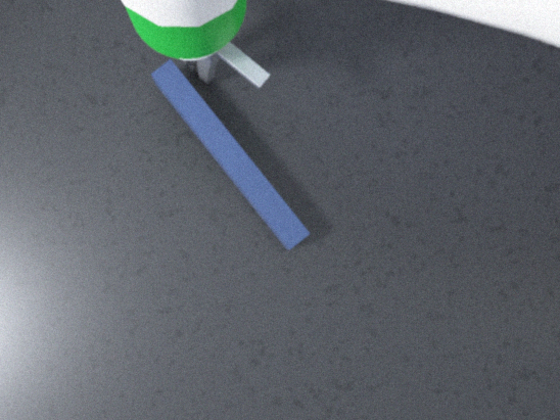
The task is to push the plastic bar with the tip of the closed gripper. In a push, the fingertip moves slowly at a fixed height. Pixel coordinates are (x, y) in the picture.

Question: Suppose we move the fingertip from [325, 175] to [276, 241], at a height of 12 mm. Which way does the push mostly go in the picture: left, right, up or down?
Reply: down

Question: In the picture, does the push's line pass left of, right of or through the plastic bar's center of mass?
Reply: Right of it

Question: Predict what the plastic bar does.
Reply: It slides, and turns clockwise by about 15° (seen from above).
